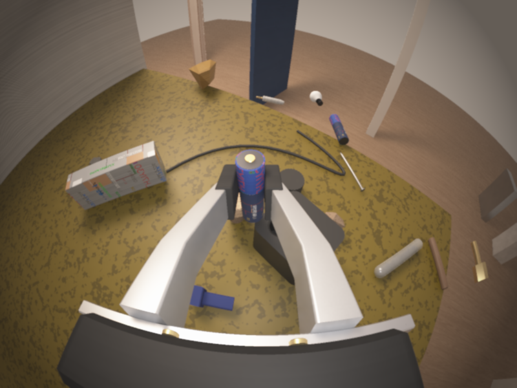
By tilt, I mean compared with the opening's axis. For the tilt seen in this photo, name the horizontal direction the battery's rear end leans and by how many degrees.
Left, 4°
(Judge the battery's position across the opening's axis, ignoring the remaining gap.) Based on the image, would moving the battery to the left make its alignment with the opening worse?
Yes
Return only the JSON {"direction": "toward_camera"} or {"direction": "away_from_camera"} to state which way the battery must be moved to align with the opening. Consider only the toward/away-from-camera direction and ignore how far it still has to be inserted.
{"direction": "toward_camera"}
